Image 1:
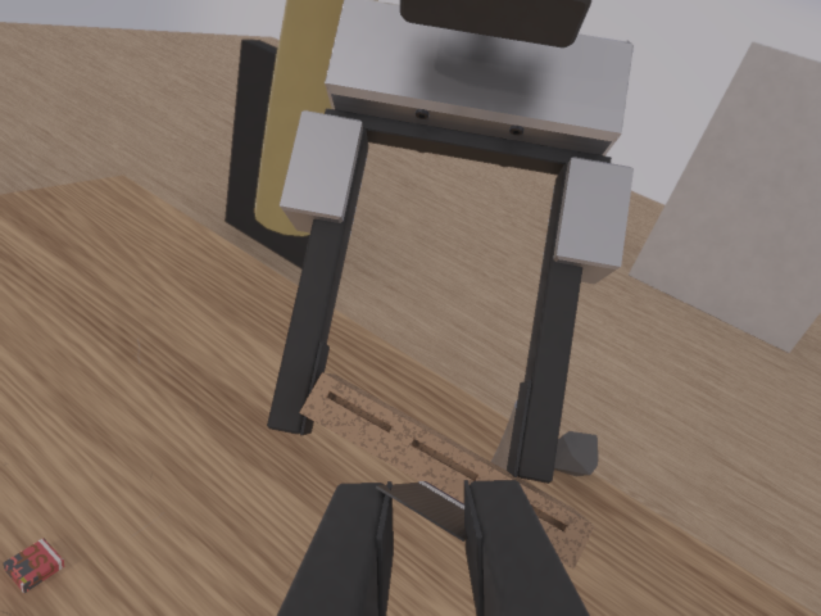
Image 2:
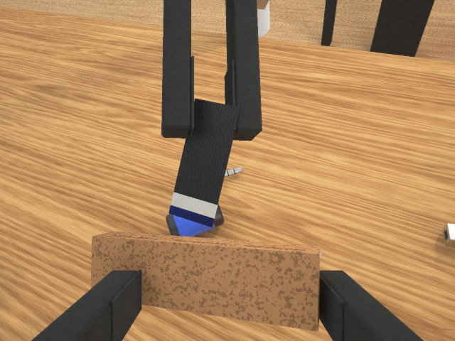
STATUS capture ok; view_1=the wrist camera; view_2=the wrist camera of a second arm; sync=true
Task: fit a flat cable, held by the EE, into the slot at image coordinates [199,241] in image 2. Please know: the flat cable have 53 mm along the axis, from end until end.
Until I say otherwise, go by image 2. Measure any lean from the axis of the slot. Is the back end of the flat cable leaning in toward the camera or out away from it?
toward
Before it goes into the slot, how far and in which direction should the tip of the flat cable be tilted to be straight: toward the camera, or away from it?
7° toward the camera
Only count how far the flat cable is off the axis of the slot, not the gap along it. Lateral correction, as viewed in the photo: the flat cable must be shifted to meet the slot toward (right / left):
Right
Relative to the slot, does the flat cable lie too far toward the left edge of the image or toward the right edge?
It lies too far toward the left edge.
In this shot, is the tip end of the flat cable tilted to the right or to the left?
It's tilted to the left.
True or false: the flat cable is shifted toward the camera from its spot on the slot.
False
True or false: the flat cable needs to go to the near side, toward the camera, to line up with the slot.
True
